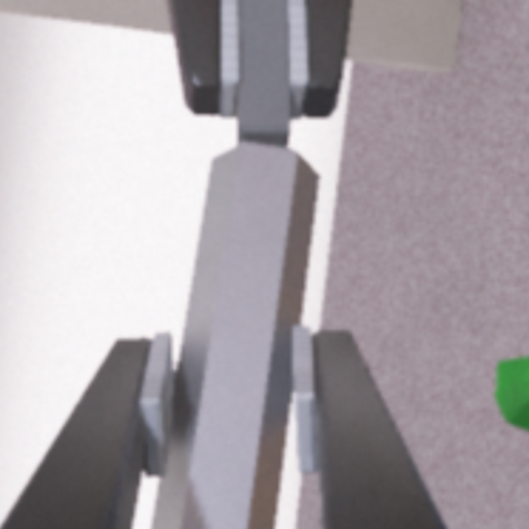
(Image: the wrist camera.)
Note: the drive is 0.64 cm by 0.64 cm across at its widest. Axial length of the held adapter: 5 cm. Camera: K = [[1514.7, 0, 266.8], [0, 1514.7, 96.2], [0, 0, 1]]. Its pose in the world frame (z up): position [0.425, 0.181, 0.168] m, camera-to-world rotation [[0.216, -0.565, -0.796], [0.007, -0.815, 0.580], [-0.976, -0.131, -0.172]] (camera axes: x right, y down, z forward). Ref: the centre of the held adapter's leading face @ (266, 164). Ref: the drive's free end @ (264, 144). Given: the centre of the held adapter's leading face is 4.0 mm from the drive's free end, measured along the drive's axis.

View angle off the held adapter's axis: 65.2°
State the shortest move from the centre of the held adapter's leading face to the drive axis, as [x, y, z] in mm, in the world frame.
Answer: [-1.7, 0.0, -0.2]
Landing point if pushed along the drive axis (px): (265, 136)
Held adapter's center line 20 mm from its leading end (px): (242, 324)
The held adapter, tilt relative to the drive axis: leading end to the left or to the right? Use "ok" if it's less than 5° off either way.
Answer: Right
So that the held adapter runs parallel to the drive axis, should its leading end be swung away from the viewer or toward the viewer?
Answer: Away
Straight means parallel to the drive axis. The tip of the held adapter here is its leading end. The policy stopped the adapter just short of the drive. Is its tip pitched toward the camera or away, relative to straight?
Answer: Its tip is pitched toward the camera.
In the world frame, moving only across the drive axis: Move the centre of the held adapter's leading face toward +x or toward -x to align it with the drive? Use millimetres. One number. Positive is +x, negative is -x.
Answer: -1.7
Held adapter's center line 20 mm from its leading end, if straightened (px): (270, 317)
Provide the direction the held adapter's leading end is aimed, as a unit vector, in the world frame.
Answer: [0.16, 0.98, -0.09]
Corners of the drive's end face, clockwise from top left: (243, 131), (287, 132), (284, 156), (240, 155)
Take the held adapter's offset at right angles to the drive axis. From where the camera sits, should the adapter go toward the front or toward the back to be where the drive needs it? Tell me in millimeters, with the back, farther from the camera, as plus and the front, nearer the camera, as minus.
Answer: +1.7 mm
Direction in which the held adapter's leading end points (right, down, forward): [0.13, -0.88, 0.46]
